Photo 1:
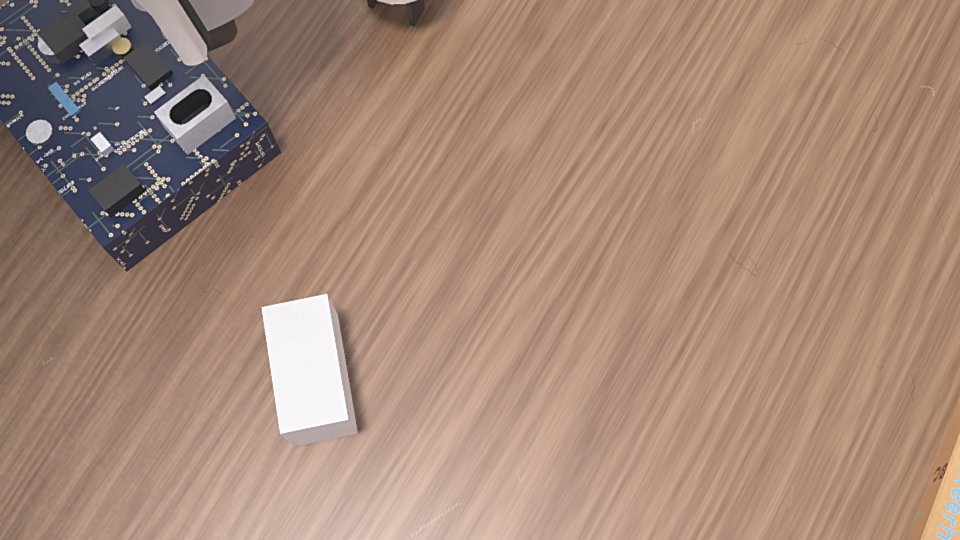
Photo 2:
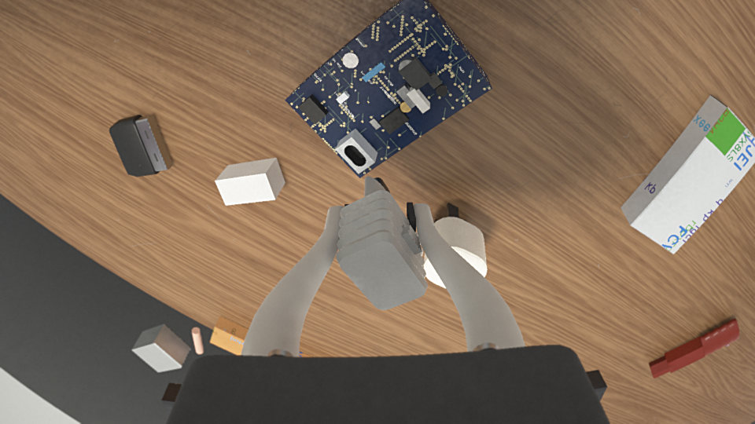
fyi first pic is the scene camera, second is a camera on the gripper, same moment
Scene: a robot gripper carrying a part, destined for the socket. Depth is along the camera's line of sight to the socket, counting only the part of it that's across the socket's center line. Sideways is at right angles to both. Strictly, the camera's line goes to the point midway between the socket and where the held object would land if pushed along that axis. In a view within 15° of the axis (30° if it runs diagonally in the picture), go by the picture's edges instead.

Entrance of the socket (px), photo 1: x=190, y=106
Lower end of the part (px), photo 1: x=216, y=39
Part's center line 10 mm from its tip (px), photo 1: x=207, y=11
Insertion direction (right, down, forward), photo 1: [0.04, 0.32, 0.95]
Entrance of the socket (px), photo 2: x=355, y=155
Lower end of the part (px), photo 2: x=380, y=186
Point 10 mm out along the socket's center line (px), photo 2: x=350, y=167
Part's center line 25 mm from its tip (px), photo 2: x=381, y=223
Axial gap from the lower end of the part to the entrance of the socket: 10.2 mm
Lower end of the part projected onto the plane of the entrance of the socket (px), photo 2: x=383, y=174
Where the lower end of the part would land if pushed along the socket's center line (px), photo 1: x=227, y=61
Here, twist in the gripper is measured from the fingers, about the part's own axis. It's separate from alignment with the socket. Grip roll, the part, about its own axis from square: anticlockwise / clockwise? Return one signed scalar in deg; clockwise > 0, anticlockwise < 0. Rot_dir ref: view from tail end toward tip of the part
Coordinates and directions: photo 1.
-28
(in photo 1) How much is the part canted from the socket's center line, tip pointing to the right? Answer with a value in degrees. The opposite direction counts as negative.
-5
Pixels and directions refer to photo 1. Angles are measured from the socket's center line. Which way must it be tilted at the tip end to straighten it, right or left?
right
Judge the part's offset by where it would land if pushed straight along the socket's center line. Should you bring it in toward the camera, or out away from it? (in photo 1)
In toward the camera
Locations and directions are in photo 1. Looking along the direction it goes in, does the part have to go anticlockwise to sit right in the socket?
Yes
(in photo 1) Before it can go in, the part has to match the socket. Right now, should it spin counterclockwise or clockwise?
counterclockwise
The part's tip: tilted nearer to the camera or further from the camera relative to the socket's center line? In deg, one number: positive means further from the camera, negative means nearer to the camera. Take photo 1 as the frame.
-7
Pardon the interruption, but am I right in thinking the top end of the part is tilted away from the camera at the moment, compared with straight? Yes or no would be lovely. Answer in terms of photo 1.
Yes
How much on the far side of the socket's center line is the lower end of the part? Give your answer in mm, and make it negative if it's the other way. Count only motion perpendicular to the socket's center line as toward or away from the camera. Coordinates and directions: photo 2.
4.5
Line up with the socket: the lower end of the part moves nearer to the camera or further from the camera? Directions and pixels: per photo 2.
Nearer
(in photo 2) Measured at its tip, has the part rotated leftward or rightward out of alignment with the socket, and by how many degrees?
Leftward, 8°
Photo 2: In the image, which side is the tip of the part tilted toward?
Left
